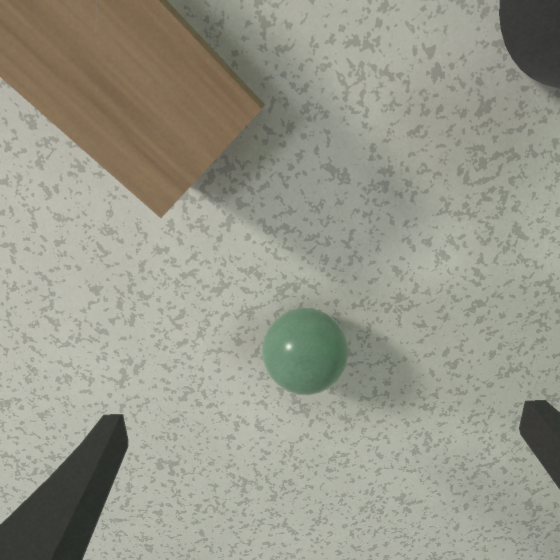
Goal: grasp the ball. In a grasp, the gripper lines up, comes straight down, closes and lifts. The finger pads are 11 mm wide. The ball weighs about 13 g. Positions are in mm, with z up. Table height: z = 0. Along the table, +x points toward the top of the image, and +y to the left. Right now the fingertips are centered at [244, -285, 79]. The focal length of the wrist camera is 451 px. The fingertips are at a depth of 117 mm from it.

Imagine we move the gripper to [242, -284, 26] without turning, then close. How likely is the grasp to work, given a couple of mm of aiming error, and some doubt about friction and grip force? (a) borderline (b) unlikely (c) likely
b

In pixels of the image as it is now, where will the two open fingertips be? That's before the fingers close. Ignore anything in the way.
[168, 332] and [447, 322]

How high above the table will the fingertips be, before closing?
26 mm

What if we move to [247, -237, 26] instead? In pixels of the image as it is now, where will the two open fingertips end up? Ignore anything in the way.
[38, 321] and [319, 311]

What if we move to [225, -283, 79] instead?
[128, 481] and [501, 469]

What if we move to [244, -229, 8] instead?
[41, 307] and [295, 299]
